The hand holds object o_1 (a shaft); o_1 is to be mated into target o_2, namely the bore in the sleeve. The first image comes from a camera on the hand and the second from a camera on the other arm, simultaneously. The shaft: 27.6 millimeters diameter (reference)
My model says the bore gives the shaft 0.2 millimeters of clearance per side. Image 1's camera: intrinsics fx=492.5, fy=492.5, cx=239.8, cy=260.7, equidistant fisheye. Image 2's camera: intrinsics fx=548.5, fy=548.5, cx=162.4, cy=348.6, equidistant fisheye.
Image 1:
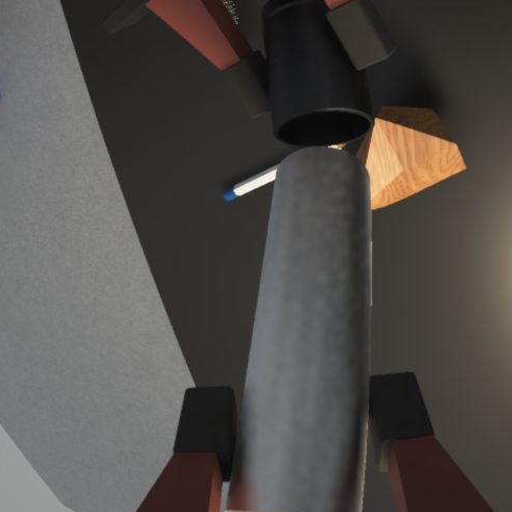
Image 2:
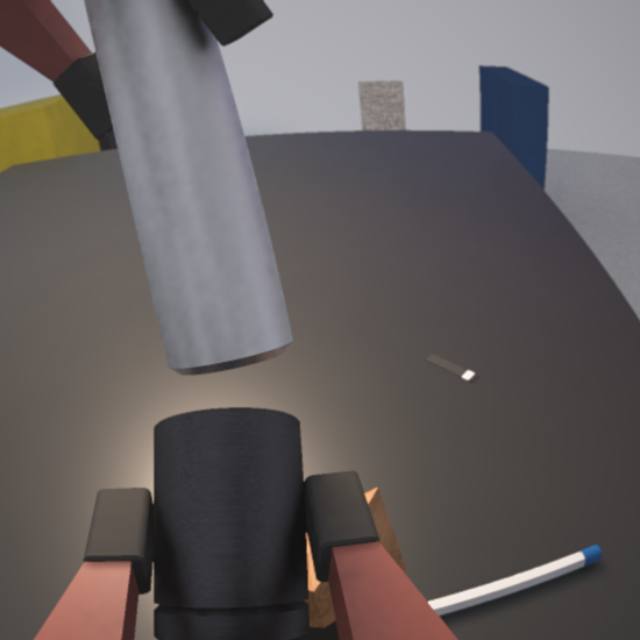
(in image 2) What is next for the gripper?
Swing the shaft's rear end 9° right and 28° away from the camera, pivoting on its tip. Move the shaft 1.8 mm left and 1.0 mm away from the camera. Then push it straight in.
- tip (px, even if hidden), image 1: (322, 176)
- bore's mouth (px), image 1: (324, 130)
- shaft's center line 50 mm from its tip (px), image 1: (312, 332)
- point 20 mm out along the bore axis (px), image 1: (331, 194)
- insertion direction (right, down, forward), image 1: [-0.07, -0.99, 0.12]
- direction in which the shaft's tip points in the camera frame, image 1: [0.15, -0.83, 0.55]
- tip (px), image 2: (232, 361)
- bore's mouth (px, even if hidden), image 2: (226, 426)
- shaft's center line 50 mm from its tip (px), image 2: (180, 139)
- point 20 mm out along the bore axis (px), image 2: (223, 338)
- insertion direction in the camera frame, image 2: [0.00, 0.93, -0.37]
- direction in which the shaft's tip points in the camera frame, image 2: [0.22, 0.97, 0.08]
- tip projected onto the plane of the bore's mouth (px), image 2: (235, 425)
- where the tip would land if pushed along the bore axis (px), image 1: (317, 131)
